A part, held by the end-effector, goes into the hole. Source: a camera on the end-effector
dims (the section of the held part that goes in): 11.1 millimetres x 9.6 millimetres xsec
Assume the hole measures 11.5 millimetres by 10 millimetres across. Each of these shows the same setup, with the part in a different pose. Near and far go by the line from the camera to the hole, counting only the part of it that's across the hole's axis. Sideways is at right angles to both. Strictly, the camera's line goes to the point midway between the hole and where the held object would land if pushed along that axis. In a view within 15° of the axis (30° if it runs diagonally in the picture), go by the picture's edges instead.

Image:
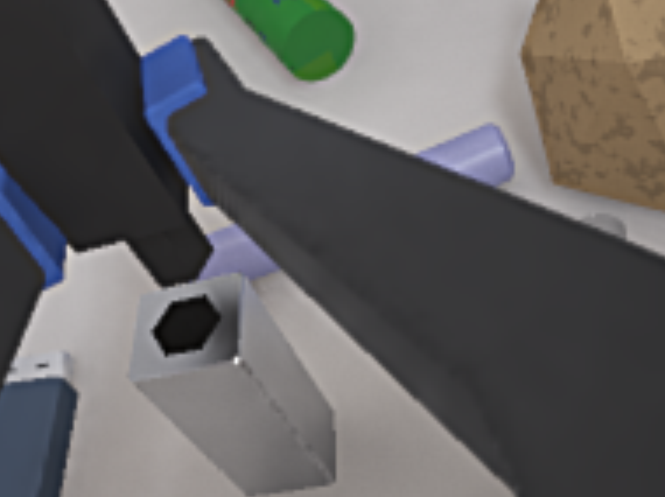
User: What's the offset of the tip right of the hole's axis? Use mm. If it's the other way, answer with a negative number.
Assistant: +5.2
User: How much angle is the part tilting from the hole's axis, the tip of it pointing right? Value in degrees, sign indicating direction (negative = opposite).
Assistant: 0
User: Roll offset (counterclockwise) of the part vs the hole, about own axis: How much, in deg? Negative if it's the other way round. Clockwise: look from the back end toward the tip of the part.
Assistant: +2

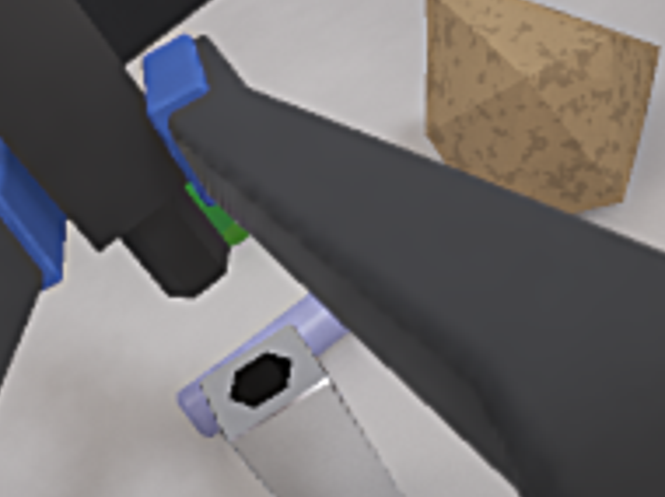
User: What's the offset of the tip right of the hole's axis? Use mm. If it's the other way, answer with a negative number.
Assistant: +1.6
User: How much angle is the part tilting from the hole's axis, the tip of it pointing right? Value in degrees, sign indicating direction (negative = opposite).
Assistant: +4
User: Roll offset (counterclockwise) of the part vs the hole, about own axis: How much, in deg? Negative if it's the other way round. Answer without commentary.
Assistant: +4
